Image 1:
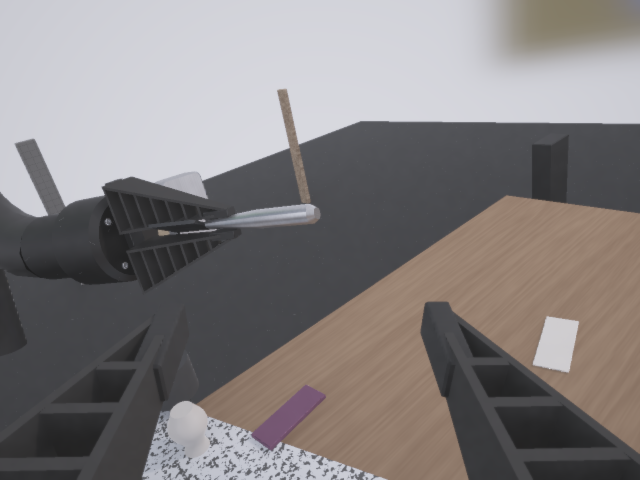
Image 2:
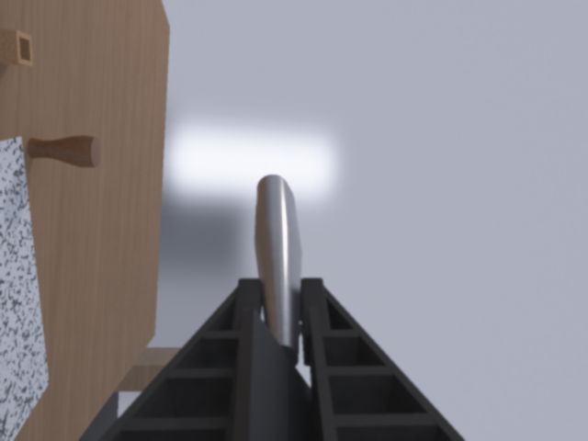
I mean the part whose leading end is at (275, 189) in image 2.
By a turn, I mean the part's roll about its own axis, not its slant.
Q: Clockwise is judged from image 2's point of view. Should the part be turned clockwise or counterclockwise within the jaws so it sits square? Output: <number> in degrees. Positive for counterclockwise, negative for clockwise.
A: -27
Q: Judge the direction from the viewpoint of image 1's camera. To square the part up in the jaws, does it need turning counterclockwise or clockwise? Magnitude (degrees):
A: counterclockwise, 27°
